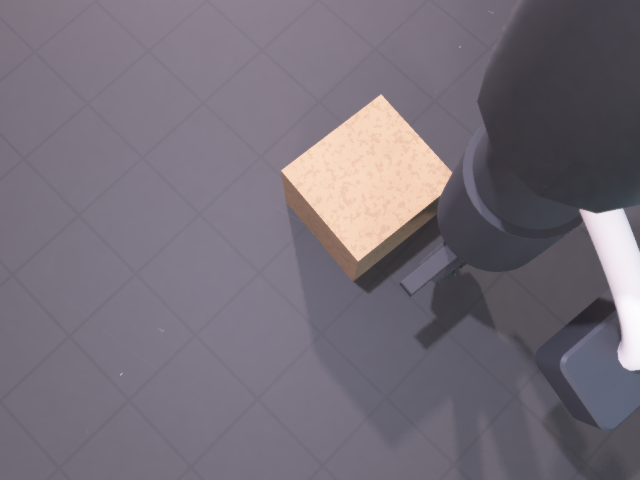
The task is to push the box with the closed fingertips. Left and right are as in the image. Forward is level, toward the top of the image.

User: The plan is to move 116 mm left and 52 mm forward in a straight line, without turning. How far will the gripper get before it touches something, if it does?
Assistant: About 24 mm
